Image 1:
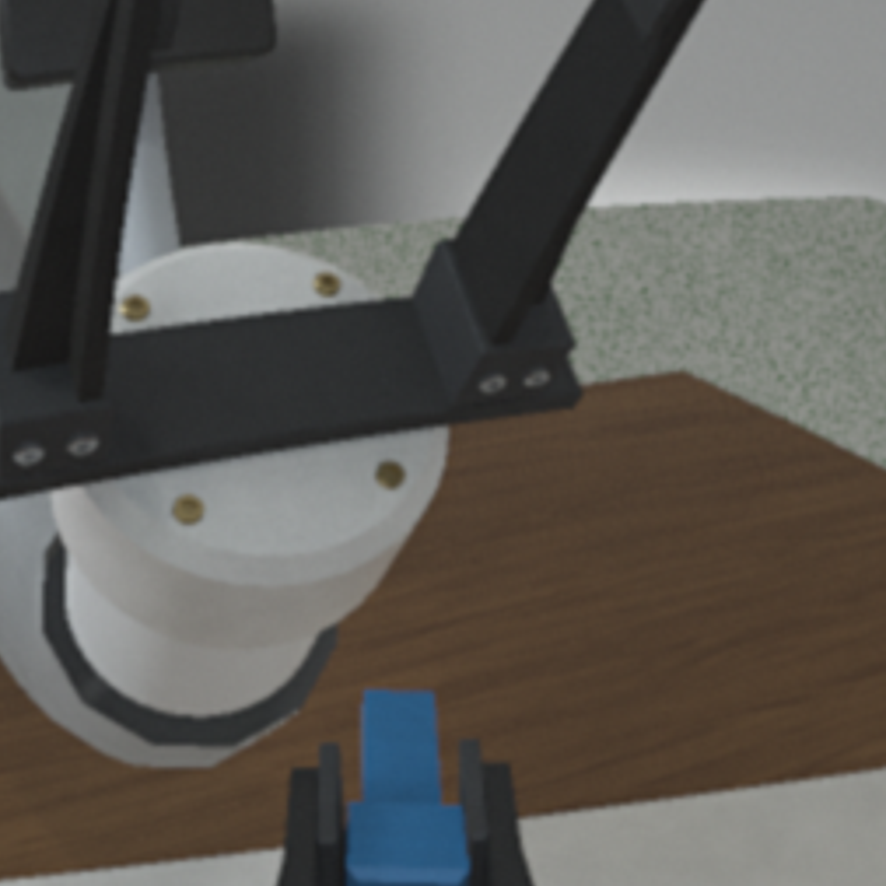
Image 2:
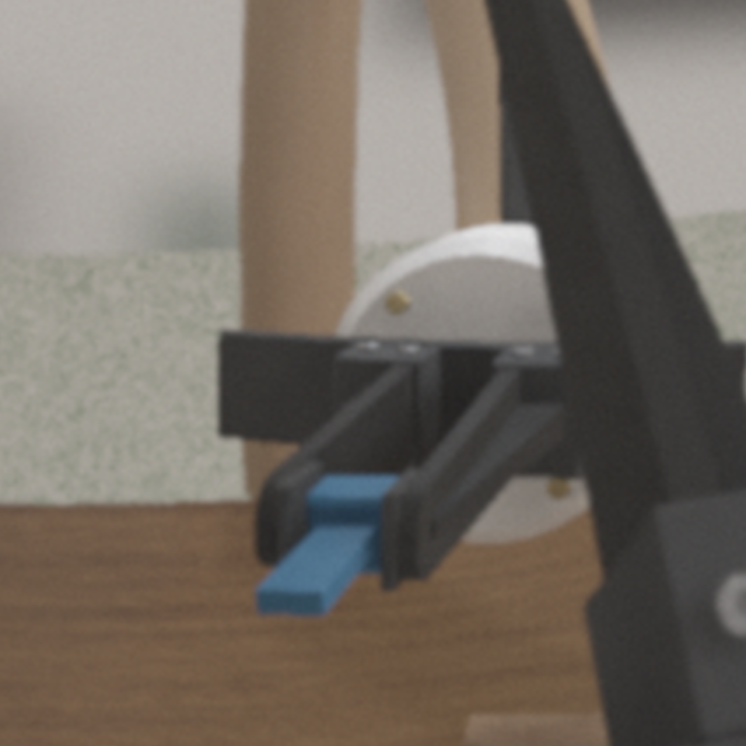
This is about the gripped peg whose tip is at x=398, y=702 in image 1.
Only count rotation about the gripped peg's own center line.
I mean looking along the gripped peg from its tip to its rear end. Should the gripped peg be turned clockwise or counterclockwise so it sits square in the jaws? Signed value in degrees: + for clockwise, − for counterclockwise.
5
